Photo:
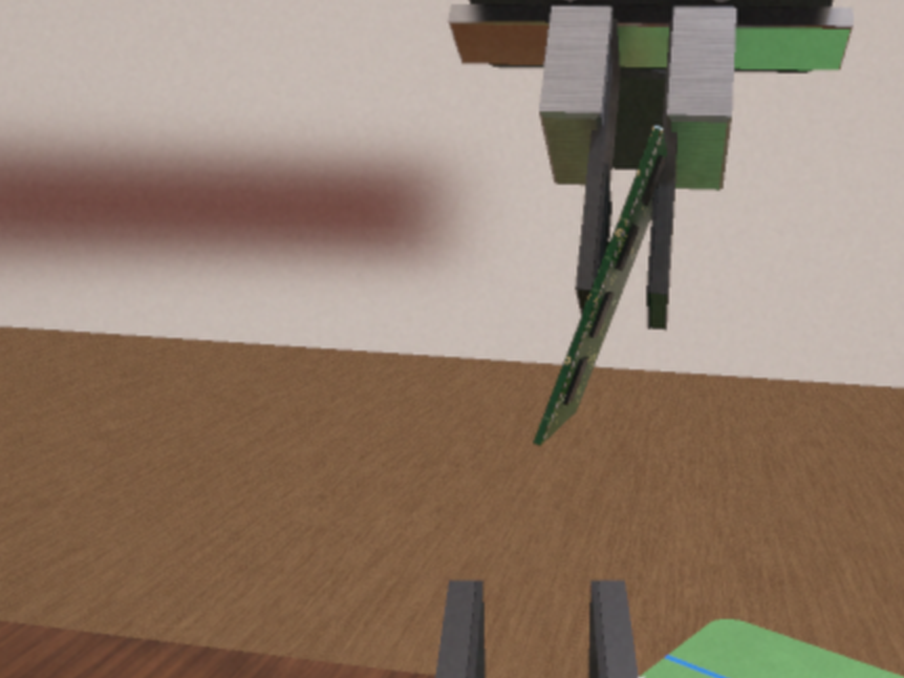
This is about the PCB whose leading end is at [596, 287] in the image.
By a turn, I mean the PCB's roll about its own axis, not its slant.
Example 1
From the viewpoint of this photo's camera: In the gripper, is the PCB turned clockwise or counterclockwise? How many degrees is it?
clockwise, 18°
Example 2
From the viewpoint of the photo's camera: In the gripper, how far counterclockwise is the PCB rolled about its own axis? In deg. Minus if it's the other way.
-18
